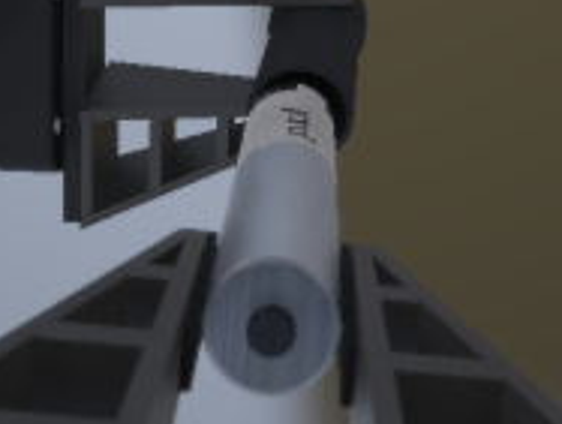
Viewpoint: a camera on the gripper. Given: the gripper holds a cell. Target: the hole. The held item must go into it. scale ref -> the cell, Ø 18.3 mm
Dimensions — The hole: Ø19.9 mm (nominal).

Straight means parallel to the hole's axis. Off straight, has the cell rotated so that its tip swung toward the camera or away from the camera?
Away from the camera

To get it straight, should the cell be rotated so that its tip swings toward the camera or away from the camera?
Toward the camera

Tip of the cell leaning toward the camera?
No

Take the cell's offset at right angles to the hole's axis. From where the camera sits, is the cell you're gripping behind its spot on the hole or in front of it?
Behind

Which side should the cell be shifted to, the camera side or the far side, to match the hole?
The camera side, 1.5 mm.

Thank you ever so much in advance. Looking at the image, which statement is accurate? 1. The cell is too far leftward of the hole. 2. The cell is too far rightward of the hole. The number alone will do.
1

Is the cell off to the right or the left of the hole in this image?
The left

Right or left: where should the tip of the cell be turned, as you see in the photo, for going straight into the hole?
right
